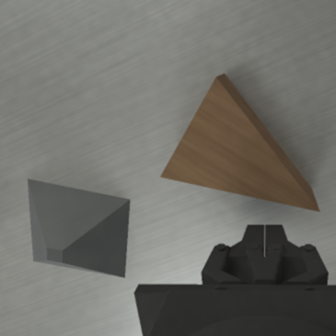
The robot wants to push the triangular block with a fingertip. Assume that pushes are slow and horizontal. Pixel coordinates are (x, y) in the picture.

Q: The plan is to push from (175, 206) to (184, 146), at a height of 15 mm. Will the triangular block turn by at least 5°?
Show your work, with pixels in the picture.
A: In the picture, it goes mostly up.
The center of mass is at (236, 150).
The push's line passes left of the center of mass.
Pushing up, left of the center of mass, turns it clockwise.
Answer: Yes
